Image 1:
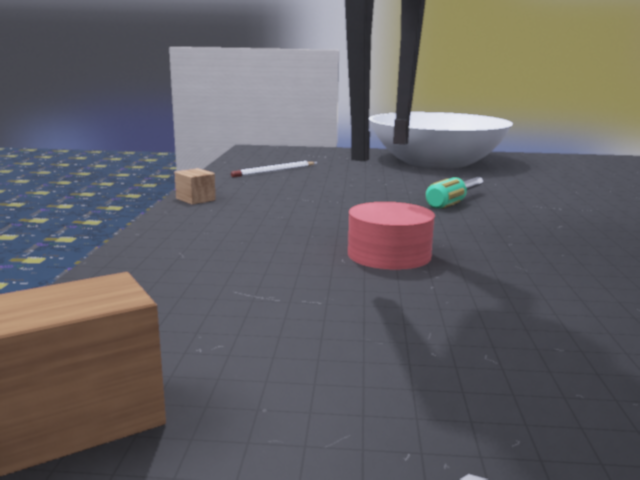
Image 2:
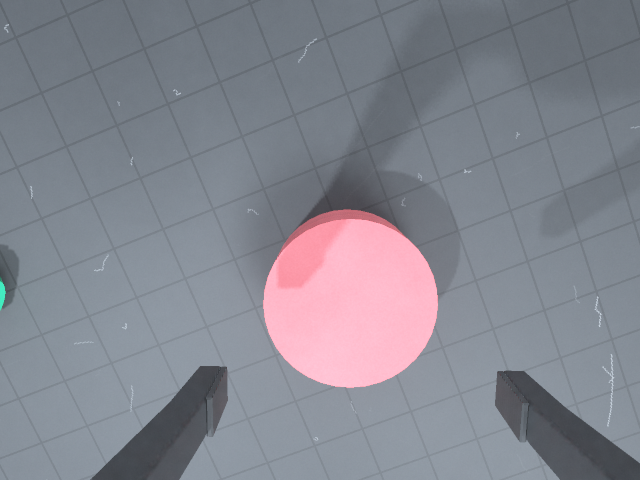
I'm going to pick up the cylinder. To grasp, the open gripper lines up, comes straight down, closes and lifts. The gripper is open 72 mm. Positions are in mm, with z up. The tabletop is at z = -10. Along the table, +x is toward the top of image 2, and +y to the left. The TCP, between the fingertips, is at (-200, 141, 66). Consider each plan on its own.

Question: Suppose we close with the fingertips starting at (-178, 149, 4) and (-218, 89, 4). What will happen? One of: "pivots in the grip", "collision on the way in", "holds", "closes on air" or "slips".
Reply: collision on the way in

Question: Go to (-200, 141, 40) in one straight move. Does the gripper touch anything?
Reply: No.

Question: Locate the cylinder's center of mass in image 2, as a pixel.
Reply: (348, 293)

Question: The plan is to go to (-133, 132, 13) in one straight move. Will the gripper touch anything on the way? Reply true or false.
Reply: false

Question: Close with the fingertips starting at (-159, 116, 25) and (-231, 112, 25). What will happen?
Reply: The fingers miss it, and close on air.

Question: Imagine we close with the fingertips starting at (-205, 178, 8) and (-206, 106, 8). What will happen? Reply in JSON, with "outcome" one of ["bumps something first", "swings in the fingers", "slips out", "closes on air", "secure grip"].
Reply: {"outcome": "secure grip"}

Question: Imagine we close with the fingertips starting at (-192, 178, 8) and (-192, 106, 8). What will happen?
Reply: It's held firmly, and lifts cleanly.

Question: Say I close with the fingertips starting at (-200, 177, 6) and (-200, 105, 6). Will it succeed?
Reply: Yes.

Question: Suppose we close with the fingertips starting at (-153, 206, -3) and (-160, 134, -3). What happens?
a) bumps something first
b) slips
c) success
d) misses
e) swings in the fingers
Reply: a

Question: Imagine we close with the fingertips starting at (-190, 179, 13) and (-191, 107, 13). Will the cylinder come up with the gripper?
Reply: Yes.

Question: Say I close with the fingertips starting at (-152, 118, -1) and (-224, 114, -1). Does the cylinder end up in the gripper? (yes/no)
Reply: no

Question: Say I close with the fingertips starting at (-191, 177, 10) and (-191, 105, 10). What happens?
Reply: It's held firmly, and lifts cleanly.

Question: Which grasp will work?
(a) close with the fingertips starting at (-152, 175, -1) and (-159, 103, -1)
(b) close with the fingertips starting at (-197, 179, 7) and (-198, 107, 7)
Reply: (b)

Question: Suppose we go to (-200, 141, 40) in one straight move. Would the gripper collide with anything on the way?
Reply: No.
